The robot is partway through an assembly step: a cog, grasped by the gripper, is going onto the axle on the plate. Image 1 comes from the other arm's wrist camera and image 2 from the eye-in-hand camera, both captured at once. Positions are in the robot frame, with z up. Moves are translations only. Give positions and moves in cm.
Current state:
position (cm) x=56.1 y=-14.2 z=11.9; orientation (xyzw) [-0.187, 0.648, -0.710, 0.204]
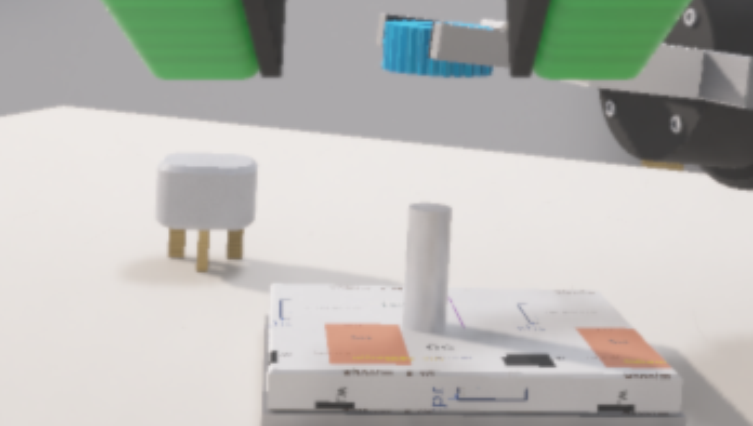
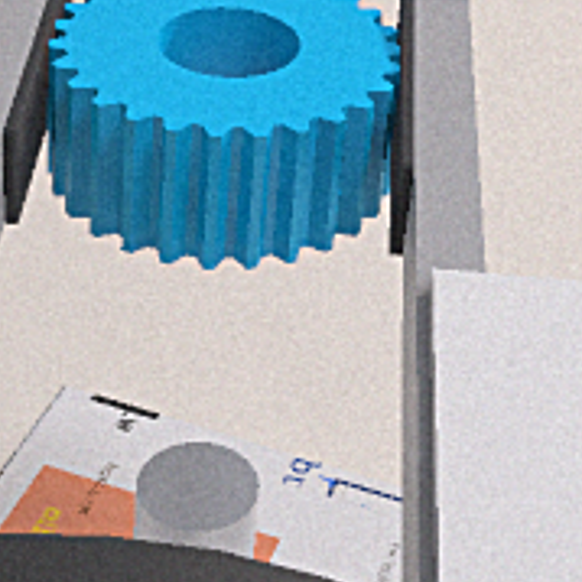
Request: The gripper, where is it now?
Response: x=56.1 y=-14.2 z=11.9

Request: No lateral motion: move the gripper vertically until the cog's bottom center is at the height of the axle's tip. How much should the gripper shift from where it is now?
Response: x=0.0 y=0.0 z=-3.9
